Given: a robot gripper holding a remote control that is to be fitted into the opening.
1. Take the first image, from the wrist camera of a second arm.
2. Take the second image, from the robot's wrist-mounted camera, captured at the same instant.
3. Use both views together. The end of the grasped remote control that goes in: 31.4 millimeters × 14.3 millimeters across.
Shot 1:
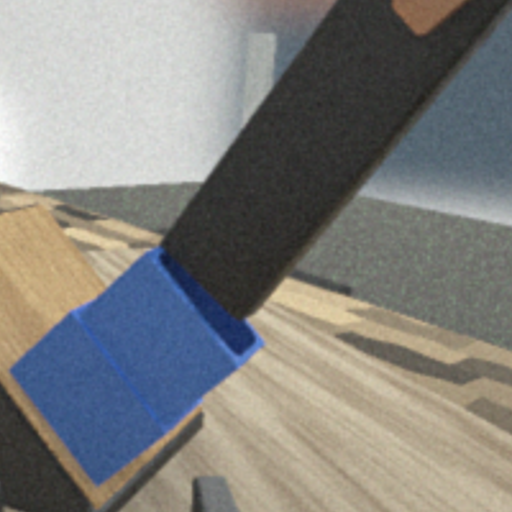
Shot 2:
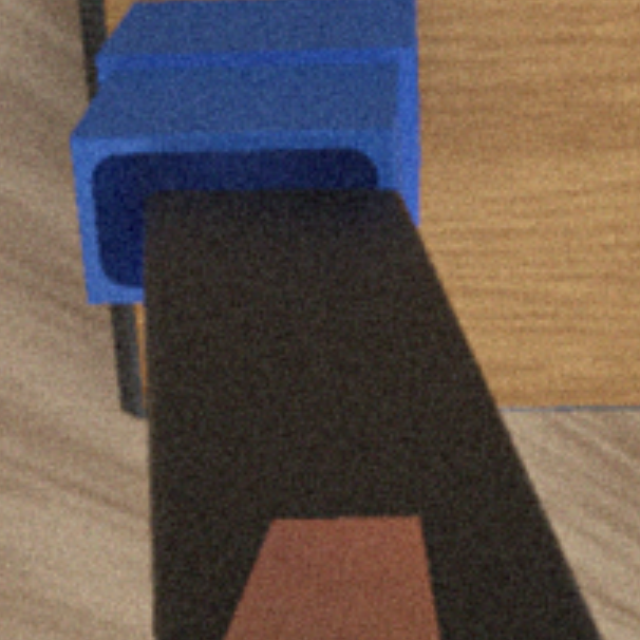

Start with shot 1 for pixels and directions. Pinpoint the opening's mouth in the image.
(208, 298)

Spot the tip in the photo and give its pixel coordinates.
(208, 277)

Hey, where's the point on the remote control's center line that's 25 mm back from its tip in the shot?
(262, 208)

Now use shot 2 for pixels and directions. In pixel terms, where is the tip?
(274, 245)

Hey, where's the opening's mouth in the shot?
(237, 219)

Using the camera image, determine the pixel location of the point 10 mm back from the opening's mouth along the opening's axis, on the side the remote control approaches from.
(227, 250)

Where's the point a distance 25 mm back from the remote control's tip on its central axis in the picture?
(293, 331)

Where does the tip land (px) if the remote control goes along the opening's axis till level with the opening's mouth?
(276, 236)

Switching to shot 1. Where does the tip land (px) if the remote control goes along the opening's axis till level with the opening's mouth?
(201, 283)

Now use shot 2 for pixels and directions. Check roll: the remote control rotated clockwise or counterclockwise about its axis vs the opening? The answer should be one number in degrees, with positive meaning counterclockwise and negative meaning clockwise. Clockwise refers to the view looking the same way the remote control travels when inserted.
-5

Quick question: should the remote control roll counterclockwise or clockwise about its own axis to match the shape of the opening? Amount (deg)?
5° counterclockwise

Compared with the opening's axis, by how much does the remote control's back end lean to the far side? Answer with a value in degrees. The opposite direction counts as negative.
-3

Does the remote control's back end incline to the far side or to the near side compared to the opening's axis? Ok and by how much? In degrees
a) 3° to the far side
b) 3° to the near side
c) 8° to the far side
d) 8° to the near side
b

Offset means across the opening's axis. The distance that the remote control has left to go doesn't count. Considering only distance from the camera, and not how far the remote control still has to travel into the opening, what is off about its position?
It is too far from the camera

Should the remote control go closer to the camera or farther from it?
Closer

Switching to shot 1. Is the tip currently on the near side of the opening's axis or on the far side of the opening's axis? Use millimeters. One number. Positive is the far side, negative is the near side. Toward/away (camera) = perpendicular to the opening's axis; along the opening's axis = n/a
+3

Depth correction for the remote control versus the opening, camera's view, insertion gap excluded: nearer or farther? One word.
nearer
